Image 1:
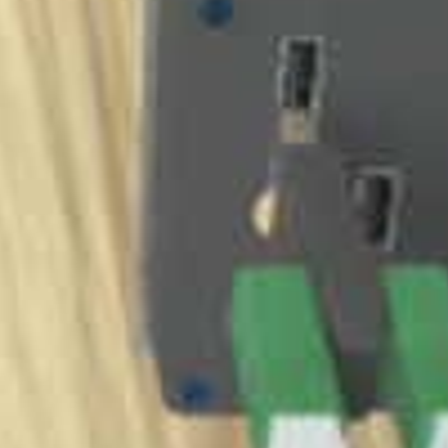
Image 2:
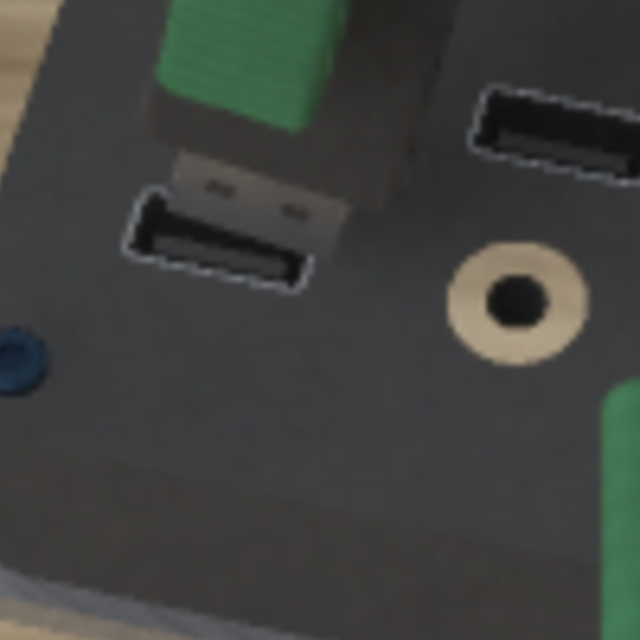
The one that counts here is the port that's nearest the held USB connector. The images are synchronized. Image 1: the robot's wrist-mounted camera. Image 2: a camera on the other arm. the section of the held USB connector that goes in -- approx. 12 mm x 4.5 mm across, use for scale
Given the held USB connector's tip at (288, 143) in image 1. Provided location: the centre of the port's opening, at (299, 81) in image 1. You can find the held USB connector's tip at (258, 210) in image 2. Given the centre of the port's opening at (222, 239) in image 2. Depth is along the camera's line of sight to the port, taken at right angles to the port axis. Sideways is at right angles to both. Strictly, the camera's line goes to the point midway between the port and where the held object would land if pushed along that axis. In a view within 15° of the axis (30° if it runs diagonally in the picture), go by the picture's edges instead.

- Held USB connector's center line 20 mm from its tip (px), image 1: (311, 230)
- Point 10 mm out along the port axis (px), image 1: (313, 107)
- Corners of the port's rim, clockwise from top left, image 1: (286, 41), (321, 40), (312, 121), (279, 121)
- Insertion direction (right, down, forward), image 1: [-0.05, -0.51, 0.86]
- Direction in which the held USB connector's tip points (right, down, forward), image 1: [-0.03, -0.67, 0.74]
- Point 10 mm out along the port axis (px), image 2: (210, 167)
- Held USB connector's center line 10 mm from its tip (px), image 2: (275, 143)
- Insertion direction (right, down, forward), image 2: [-0.03, 0.44, 0.90]
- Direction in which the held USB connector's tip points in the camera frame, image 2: [-0.22, 0.38, 0.90]
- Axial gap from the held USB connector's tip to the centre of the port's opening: 12.1 mm
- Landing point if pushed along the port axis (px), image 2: (270, 297)
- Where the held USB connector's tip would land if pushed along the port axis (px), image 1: (272, 111)
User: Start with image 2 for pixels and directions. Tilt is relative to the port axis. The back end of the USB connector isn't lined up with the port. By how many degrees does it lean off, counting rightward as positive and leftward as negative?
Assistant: +10.2°
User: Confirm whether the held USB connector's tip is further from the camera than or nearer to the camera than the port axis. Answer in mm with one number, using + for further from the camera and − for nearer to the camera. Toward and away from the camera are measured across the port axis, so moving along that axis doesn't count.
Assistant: -5.2
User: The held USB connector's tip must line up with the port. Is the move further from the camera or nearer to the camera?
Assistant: Further
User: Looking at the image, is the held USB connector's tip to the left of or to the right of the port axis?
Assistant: Right
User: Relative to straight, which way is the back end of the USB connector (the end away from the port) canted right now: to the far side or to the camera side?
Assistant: Camera side
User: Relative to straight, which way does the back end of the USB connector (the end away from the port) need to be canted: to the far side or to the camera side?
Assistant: Far side
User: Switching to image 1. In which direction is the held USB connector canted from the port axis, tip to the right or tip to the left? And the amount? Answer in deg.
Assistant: Right, 6.4°
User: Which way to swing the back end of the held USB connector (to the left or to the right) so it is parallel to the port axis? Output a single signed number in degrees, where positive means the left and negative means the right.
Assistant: -6.4
